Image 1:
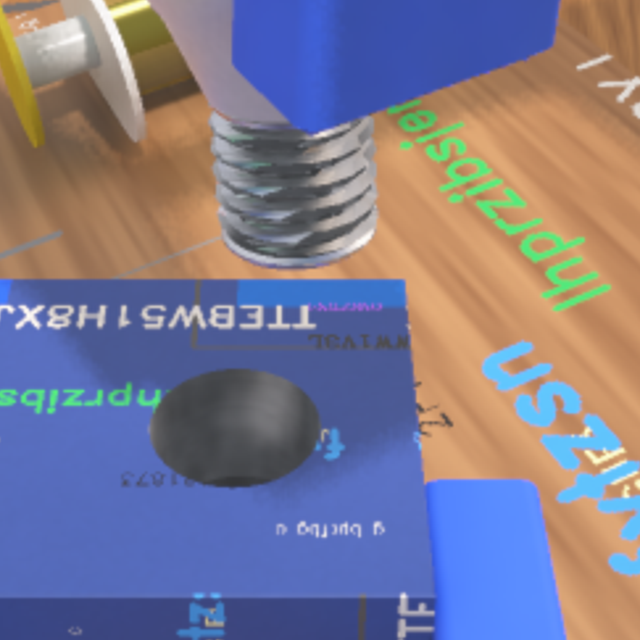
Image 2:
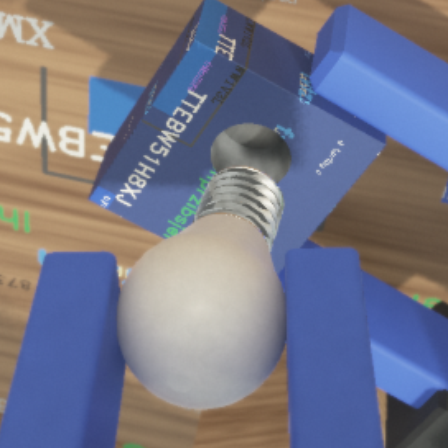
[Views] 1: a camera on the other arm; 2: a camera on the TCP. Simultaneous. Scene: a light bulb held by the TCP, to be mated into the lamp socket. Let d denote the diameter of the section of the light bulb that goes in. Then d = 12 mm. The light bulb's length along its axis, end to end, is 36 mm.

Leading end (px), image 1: (299, 231)
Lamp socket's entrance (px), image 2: (250, 157)
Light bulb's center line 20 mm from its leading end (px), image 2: (213, 287)
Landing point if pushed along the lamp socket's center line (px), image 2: (255, 130)
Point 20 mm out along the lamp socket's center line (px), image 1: (230, 217)
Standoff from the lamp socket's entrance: 17.3 mm
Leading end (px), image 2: (245, 196)

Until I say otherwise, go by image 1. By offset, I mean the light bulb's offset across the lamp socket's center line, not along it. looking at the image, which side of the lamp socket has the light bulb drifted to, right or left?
right

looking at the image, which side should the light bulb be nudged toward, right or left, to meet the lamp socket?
left
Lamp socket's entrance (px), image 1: (235, 425)
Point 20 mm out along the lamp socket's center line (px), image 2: (238, 235)
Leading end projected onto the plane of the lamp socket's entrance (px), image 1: (298, 407)
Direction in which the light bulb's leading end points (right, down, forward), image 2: [0.24, -0.47, 0.85]

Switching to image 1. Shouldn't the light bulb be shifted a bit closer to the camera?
Yes

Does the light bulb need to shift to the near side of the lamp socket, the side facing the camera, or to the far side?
near

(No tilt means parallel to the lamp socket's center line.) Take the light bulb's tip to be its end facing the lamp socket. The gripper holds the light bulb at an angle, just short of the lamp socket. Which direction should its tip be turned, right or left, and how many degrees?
Left, 4 degrees

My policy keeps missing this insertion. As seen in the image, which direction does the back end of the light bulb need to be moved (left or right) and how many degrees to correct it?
Right, 4 degrees

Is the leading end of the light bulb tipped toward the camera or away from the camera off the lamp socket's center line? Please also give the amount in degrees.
Toward, 6°

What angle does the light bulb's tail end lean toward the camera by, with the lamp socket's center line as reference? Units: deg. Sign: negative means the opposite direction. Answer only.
-6
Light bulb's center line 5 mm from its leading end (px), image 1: (295, 171)
